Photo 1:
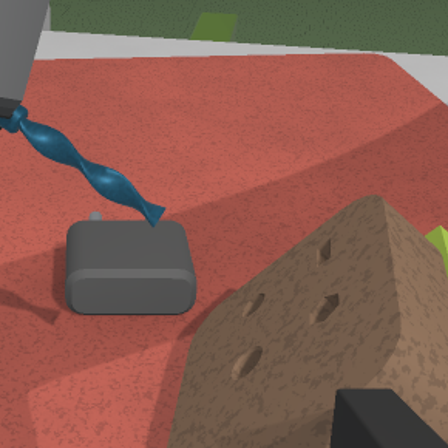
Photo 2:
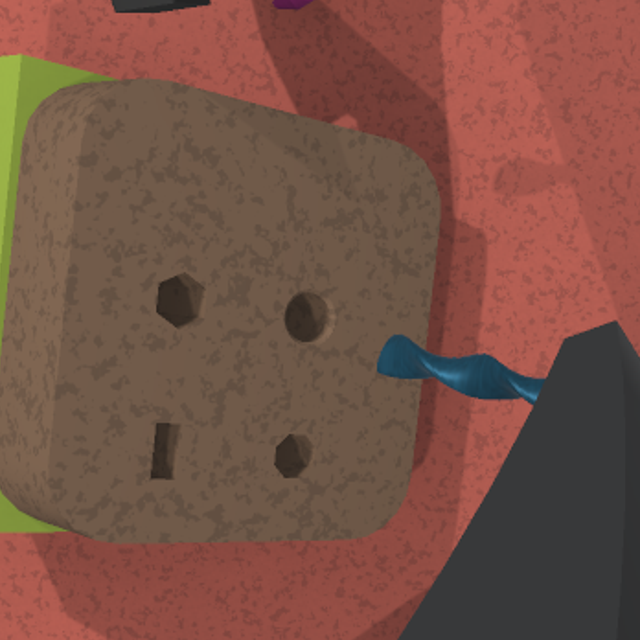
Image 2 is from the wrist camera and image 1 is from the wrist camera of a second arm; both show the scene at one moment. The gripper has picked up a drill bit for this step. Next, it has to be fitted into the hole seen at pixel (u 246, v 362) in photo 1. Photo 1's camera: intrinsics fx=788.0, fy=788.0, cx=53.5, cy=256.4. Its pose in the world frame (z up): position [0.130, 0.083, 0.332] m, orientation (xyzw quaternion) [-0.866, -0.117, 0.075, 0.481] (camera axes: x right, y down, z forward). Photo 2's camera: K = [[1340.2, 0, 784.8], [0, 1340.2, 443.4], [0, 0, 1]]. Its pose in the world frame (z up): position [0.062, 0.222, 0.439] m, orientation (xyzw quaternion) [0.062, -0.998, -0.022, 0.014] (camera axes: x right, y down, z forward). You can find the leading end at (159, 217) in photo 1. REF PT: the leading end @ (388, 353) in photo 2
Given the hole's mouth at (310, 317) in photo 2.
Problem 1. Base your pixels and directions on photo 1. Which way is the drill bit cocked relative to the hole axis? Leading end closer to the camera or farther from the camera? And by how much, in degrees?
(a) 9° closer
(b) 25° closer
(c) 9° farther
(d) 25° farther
a
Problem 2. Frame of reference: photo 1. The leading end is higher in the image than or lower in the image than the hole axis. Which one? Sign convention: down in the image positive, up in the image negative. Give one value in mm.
-11.1
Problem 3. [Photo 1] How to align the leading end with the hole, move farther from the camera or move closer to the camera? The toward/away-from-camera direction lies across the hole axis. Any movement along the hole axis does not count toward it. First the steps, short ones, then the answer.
Photo 1: leading end at (159, 217), hole at (246, 362)
Photo 2: leading end at (388, 353), hole at (310, 317)
Let g be the gap along the axis, d the offset away from photo 1's camera, and s the offset downward in photo 1
s ≈ -11.1 mm
In photo 1 it looks 31.7 mm out along the axis: 0.92 g + 0.4 d + 0.01 s = 31.7
In photo 2 it looks 3.6 mm across the axis (down is positive): 0.88 d - 0.48 s = 3.6
Solving: g = 35.4 mm, d = -2.0 mm
Answer: farther
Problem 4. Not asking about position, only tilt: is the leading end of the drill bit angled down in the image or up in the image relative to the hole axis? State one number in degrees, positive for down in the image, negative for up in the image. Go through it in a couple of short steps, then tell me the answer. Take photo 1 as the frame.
Leading end at (159, 217)
30 mm back along its center line: (38, 134)
If it were straight, that would be at (48, 120)
The difference has a component of 16.1 px down in the image
At about 4.98 px/mm, that's 16.1 / 4.98 = 3.2 mm
Its tail end leans asin(3.2 / 30) = 6° that way, so its leading end points up in the image
Answer: -6
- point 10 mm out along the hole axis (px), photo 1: (212, 333)
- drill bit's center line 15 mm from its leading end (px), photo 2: (471, 373)
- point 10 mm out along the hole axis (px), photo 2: (347, 322)
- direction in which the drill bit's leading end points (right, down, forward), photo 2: [-0.87, -0.21, 0.46]
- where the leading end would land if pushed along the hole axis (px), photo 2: (245, 334)
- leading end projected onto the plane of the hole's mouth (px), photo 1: (284, 326)
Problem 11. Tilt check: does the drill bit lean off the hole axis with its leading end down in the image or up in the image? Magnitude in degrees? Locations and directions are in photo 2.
4° up
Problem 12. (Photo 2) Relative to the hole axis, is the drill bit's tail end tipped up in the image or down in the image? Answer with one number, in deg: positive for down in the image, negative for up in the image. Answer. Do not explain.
+4
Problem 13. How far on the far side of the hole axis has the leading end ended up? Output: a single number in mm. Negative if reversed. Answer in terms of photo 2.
-10.7
